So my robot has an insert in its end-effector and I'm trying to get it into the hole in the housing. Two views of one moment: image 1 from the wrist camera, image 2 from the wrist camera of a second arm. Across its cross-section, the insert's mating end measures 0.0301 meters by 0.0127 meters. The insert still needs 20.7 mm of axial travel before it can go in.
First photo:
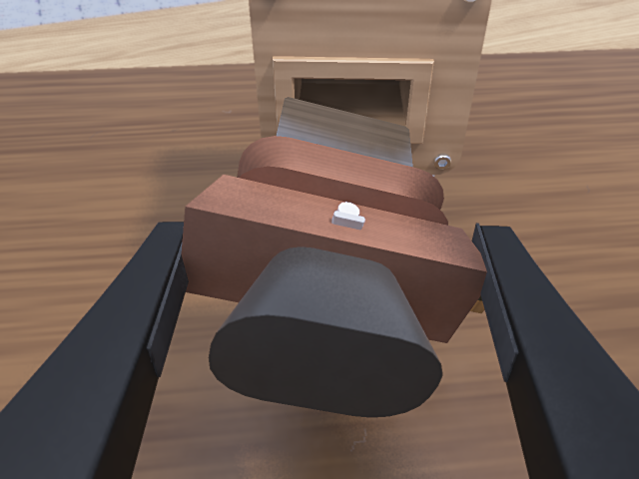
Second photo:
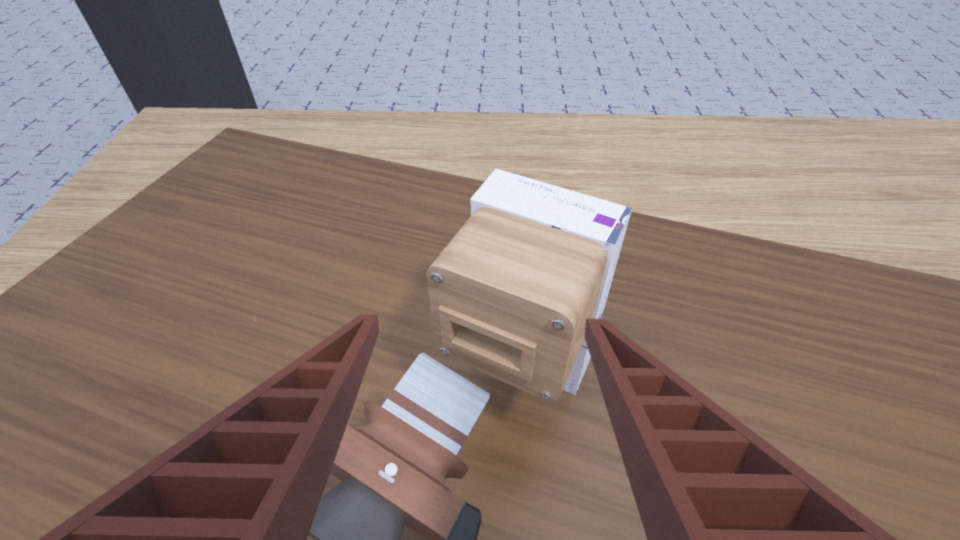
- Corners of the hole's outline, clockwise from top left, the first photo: (293, 79), (411, 81), (406, 127), (295, 125)
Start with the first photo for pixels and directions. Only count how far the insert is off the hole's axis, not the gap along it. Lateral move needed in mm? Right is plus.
2.7 mm
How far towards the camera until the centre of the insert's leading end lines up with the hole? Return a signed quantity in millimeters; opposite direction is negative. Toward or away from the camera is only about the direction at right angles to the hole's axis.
-3.4
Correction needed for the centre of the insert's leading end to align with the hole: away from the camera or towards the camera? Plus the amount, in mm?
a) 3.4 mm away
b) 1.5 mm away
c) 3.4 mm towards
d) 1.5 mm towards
a
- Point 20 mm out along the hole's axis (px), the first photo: (352, 143)
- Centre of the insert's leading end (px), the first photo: (341, 132)
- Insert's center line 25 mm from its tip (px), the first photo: (336, 199)
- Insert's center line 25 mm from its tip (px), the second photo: (416, 436)
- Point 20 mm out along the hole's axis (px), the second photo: (461, 385)
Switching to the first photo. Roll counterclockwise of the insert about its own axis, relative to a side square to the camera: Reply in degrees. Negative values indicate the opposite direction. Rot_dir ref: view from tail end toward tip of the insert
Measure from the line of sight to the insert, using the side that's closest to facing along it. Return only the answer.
-12
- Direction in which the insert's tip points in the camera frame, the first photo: [0.05, -0.69, 0.72]
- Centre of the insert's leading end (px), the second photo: (453, 379)
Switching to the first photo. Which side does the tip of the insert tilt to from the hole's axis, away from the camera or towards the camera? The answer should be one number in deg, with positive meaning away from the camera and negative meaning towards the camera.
-2
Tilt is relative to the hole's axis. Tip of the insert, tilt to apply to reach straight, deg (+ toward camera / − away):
-2°
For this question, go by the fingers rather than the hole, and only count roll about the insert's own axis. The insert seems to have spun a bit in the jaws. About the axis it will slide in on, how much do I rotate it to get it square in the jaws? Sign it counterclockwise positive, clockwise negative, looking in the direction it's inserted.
14°
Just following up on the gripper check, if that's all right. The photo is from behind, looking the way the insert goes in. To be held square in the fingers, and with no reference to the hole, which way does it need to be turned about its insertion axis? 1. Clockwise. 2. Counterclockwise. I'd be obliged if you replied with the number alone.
2
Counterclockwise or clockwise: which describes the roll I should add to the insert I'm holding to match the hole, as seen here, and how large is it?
Counterclockwise, 14°.
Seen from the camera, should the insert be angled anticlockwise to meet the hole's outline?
Yes
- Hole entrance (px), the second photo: (484, 346)
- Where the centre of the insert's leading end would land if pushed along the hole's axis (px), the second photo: (478, 338)
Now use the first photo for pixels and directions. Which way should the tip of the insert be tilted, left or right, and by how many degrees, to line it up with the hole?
Left, 2 degrees
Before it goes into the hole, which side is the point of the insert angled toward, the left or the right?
It's angled toward the right.
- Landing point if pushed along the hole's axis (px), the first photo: (341, 93)
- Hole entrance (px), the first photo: (351, 104)
